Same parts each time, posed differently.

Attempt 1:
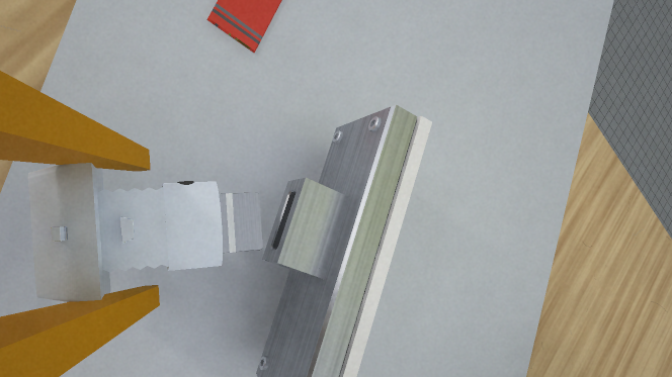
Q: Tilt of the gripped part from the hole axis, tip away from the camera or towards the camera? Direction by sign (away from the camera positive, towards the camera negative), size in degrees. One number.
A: -3
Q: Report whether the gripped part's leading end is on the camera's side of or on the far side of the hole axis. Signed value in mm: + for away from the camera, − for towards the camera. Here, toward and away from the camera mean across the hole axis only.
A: -2
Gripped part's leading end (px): x=259, y=221
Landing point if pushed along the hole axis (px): x=282, y=229
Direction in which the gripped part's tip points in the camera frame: [0.95, -0.07, 0.30]

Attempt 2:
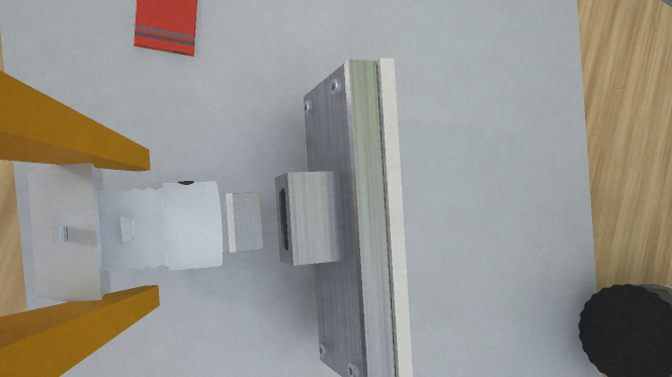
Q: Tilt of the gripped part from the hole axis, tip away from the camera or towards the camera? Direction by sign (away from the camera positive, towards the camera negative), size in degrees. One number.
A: 0
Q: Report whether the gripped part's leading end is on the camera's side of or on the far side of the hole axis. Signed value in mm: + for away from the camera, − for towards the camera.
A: 0
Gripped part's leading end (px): x=259, y=221
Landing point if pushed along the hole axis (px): x=283, y=219
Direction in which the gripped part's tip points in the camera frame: [0.95, -0.07, 0.30]

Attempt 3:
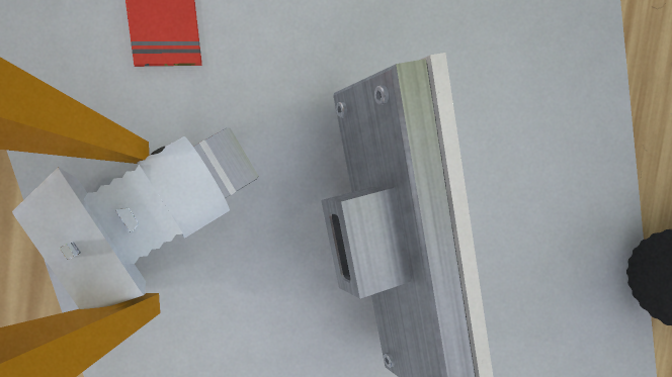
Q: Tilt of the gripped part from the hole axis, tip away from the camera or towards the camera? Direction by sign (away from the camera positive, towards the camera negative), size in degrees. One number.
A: -1
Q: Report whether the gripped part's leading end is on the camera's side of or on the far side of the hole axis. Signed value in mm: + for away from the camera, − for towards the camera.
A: 12
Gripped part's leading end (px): x=243, y=152
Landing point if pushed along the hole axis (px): x=295, y=141
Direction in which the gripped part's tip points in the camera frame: [0.82, -0.53, 0.23]

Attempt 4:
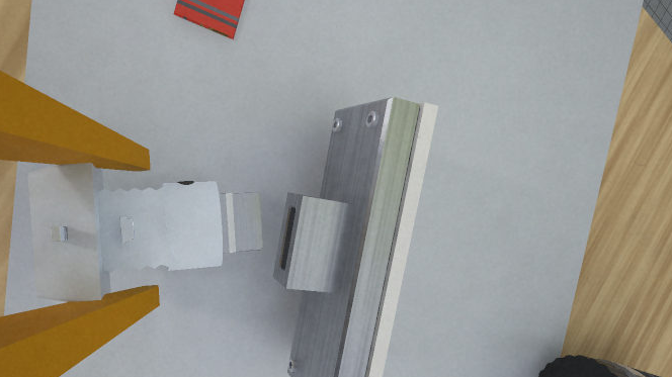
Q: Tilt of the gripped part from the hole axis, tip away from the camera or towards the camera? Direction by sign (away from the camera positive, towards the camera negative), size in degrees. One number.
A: -2
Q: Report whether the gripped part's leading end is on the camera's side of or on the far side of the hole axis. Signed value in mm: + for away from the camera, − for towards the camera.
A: 3
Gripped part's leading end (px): x=259, y=221
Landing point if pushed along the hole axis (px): x=285, y=224
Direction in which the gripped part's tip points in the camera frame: [0.95, -0.07, 0.30]

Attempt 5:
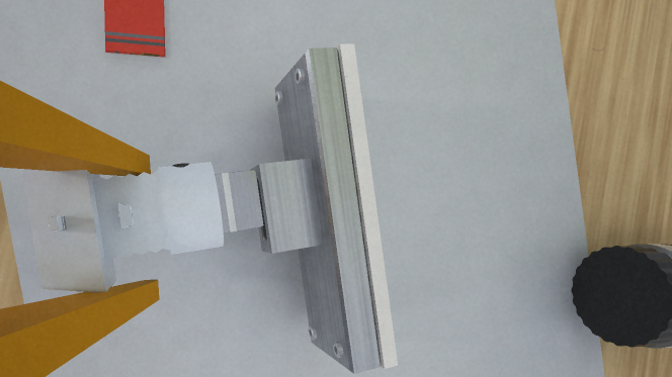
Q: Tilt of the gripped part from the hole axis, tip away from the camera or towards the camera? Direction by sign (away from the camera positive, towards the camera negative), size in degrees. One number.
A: 0
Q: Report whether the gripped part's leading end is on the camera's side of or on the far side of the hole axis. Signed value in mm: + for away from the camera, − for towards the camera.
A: -6
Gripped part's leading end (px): x=258, y=198
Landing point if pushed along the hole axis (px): x=264, y=197
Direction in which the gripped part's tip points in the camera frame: [0.95, -0.15, 0.27]

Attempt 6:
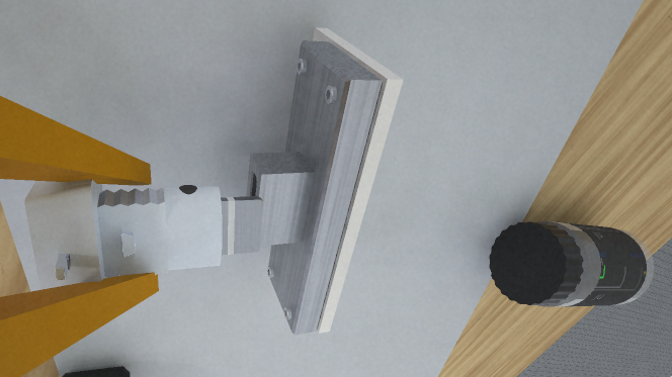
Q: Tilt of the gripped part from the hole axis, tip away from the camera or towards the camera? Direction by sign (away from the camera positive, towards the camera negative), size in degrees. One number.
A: -1
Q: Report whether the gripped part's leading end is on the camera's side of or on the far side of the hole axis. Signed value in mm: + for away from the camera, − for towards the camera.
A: -8
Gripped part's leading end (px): x=260, y=224
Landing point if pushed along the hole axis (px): x=261, y=224
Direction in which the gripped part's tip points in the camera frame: [0.95, -0.07, 0.30]

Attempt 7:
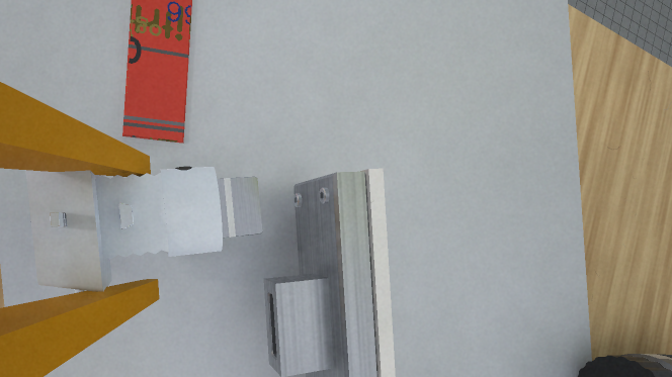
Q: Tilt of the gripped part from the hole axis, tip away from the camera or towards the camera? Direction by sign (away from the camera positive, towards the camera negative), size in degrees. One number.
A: 0
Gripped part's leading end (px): x=258, y=205
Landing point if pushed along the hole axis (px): x=264, y=205
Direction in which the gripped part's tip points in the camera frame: [0.95, -0.10, 0.30]

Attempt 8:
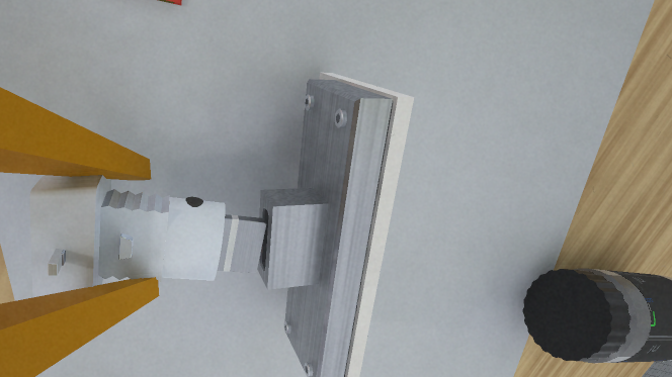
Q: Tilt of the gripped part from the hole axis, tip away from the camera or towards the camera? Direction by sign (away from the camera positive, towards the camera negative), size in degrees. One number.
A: -1
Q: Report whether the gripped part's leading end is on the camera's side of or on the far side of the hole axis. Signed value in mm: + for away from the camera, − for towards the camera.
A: 0
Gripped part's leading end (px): x=260, y=246
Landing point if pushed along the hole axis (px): x=264, y=245
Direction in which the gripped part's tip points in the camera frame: [0.96, 0.09, 0.27]
